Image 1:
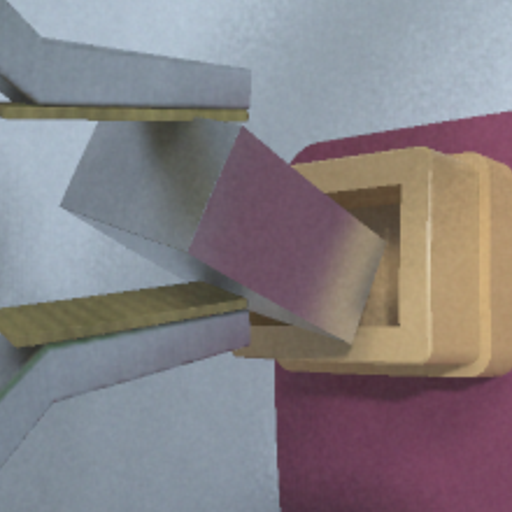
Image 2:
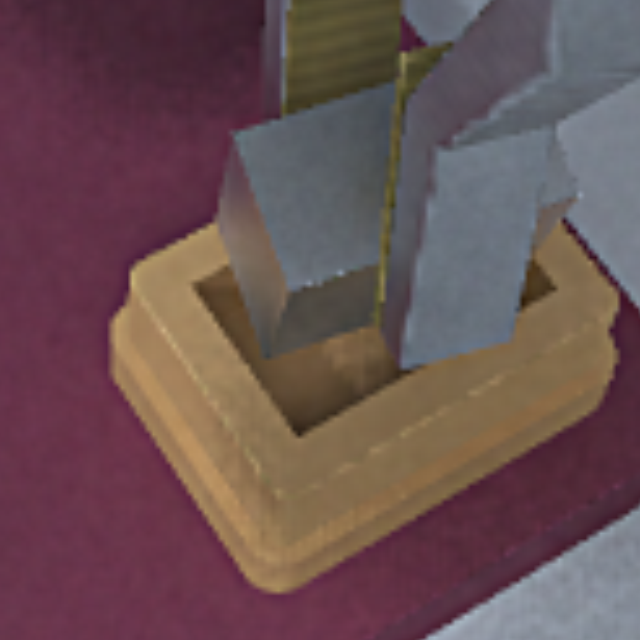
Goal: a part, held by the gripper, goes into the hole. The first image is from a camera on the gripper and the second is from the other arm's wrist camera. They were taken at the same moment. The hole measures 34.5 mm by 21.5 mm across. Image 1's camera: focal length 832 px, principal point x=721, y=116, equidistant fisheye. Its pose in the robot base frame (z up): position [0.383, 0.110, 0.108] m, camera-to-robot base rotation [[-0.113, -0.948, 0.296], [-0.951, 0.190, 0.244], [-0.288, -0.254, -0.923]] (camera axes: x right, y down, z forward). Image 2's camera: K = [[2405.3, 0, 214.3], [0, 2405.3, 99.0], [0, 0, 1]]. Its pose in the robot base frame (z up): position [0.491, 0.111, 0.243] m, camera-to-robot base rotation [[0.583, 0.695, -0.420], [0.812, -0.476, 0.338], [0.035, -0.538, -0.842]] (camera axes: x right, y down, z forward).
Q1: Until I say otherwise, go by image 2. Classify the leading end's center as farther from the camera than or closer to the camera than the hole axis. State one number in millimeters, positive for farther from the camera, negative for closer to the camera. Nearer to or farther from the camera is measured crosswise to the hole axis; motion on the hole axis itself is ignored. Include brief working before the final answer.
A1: Image 2: leading end at x=366, y=248, hole at x=374, y=287
Image 1: leading end at x=297, y=272, hole at x=318, y=259
Let g be the gap along the axis, d the offset away from image 2's camera, and s the offset to the right in image 2
s ≈ -1.7 mm
In image 2 it looks 3.9 mm out along the axis: 0.48 g + 0.88 d + 0.01 s = 3.9
In image 1 it looks 2.9 mm out along the axis: 0.7 g + 0.4 d + 0.59 s = 2.9
Solving: g = 4.4 mm, d = 2.0 mm
Answer: 2.0
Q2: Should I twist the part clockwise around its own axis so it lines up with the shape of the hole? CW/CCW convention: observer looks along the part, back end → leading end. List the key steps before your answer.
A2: Across its leading end, its midline runs from x=240, y=290 to x=490, y=207
Matched to the hole, that would run from x=252, y=316 to x=477, y=181
So it's rolled about 12° clockwise
Answer: No
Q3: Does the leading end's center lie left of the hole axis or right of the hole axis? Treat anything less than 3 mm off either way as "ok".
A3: ok
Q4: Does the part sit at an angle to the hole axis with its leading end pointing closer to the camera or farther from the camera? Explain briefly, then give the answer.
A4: Leading end at x=366, y=248
10 mm back along its center line: x=376, y=227
If it were straight, that would be at x=374, y=202
The difference has a component of 22.2 px closer to the camera
At about 8.18 px/mm, that's 22.2 / 8.18 = 2.7 mm
Its back end leans asin(2.7 / 10) = 16° that way, so its leading end points farther from the camera
Answer: Farther
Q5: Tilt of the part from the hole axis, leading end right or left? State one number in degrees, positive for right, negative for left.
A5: -4
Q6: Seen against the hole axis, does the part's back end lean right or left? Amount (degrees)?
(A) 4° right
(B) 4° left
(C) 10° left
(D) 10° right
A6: A
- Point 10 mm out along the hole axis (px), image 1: x=273, y=251
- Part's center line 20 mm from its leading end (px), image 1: x=218, y=221
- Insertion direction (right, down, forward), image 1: [0.29, 0.25, 0.92]
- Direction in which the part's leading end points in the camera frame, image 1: [0.16, 0.49, 0.86]
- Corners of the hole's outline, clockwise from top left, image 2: x=190, y=284, x=446, y=146, x=558, y=289, x=297, y=438
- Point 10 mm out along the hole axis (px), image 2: x=383, y=242
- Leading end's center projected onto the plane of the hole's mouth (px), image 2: x=362, y=268
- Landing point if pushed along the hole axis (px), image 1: x=316, y=275
